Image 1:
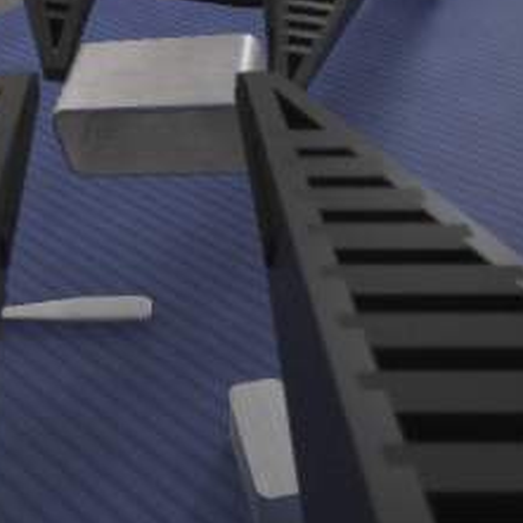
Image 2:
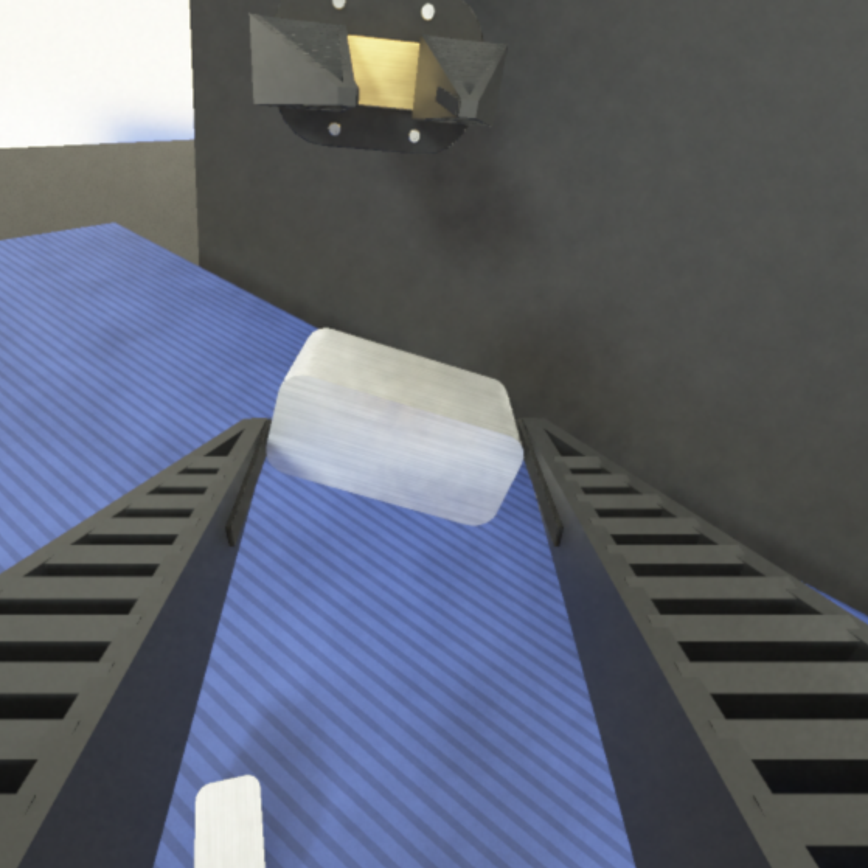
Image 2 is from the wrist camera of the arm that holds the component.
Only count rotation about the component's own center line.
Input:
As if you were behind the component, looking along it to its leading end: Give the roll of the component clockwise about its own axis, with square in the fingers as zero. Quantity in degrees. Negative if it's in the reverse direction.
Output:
17

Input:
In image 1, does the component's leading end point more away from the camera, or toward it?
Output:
toward

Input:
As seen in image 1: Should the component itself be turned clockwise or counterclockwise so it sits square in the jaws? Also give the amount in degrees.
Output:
clockwise, 17°
